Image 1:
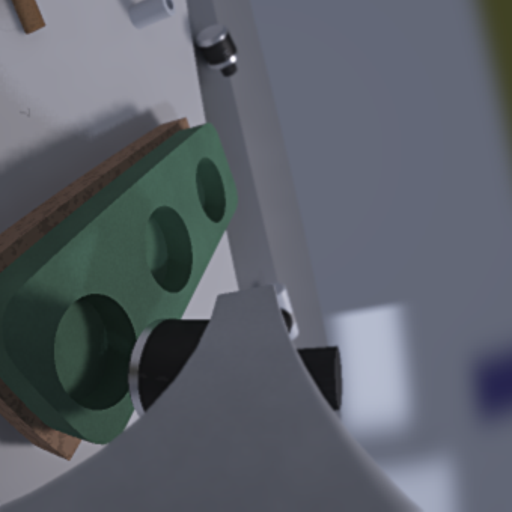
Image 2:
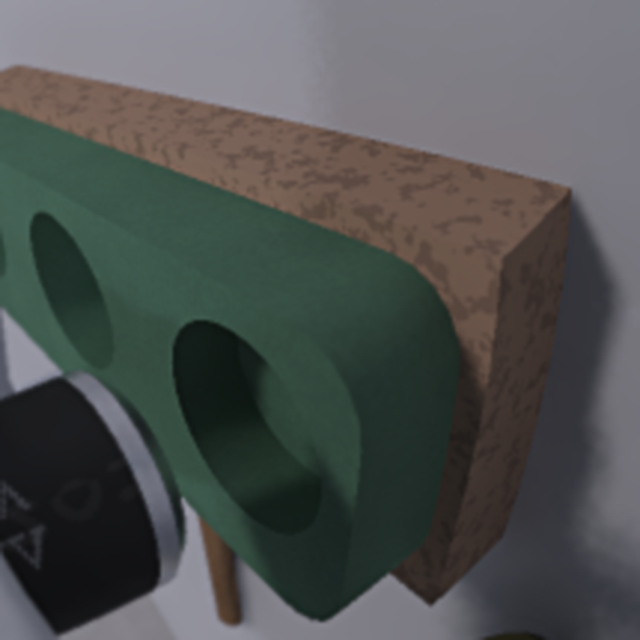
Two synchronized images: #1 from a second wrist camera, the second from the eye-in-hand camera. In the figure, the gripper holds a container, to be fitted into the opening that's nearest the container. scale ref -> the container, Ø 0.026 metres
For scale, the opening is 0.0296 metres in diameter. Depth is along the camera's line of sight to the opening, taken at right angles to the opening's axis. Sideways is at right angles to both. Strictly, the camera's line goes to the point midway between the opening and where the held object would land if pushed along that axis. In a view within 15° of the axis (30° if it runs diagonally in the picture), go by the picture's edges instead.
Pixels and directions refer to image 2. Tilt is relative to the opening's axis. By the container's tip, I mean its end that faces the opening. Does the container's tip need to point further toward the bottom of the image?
No
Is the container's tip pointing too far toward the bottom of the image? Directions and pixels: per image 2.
Yes
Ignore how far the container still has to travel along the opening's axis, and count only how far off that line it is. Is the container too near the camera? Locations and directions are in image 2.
Yes
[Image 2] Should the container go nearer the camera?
No
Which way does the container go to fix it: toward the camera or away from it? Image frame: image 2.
Away from the camera, 4.0 mm.
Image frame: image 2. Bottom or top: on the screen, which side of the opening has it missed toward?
top
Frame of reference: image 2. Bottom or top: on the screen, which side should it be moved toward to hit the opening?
bottom
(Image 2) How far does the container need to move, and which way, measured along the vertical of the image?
2.1 mm toward the bottom
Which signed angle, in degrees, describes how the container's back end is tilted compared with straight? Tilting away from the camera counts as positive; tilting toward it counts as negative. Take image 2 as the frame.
-2°
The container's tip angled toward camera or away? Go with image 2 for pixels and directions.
away
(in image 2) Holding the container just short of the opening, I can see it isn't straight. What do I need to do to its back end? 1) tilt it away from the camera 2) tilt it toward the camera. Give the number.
1
